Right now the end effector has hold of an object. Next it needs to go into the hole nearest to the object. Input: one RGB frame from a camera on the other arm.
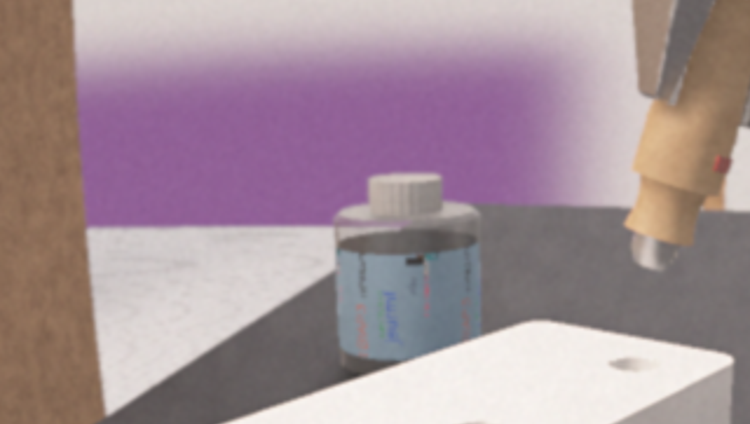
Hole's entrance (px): [634, 363]
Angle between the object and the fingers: 0°
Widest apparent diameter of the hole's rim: 52 px
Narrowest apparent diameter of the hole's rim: 15 px
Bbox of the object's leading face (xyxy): [634, 259, 664, 270]
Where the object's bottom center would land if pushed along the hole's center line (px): [647, 361]
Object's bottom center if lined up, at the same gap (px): [636, 266]

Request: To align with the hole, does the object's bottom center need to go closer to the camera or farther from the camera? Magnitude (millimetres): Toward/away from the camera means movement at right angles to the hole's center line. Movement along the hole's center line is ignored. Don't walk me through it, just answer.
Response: Closer, 2 mm
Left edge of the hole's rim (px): [608, 363]
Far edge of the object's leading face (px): [649, 262]
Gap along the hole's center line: 22 mm
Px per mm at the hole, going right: 4.4
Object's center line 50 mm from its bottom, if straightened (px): [652, 40]
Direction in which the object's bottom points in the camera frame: [-0.27, 0.92, 0.28]
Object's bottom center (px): [649, 265]

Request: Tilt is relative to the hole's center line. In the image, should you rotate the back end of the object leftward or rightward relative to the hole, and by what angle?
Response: Leftward, 16°

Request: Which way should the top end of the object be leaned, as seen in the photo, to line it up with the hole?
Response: Left
